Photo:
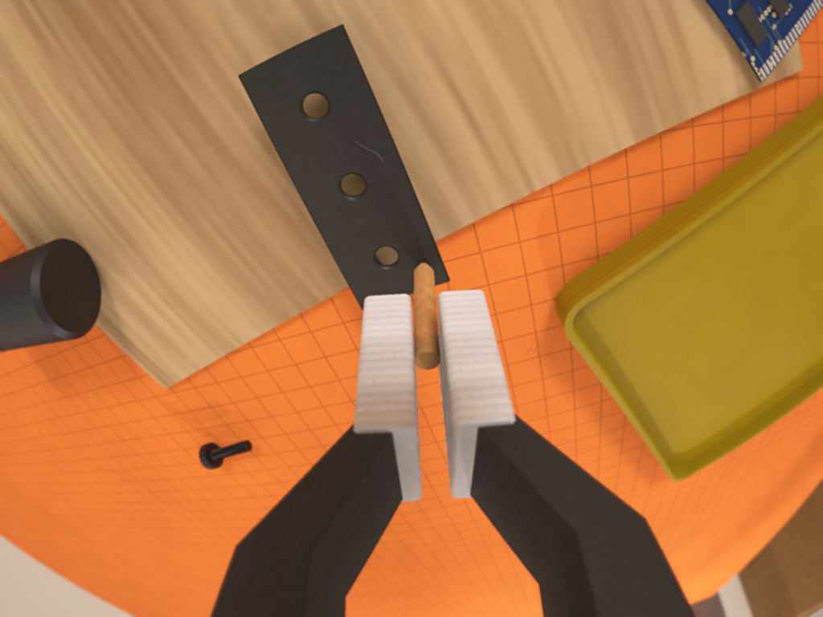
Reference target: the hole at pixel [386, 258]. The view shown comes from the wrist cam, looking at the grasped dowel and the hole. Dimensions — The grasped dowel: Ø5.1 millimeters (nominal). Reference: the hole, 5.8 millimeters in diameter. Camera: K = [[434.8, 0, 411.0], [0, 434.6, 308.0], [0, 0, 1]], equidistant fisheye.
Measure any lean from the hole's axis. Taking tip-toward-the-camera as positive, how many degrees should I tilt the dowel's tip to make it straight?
-3.7 degrees
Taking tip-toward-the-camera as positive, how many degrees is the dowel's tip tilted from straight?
3.7 degrees
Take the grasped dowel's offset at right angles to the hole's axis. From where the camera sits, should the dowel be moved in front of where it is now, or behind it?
in front
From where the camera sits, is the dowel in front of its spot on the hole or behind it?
behind
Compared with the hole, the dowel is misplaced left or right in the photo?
Right
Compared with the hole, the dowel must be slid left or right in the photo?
Left
